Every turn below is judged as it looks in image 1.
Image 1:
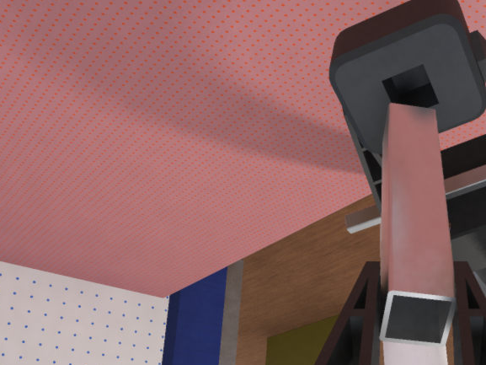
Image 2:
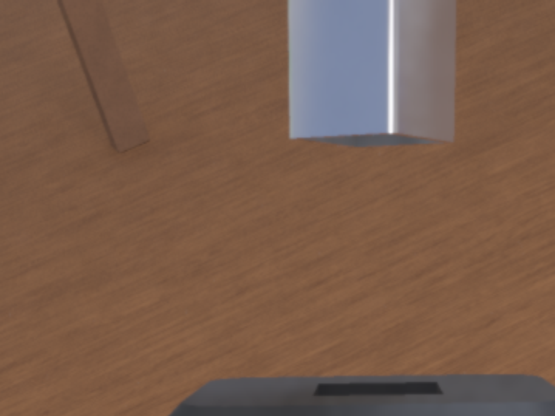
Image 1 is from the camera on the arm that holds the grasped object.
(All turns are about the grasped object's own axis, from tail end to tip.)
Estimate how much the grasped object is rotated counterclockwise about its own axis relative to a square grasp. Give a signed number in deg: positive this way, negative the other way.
-10.0

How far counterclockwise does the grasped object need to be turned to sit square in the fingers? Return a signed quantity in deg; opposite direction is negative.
10.0
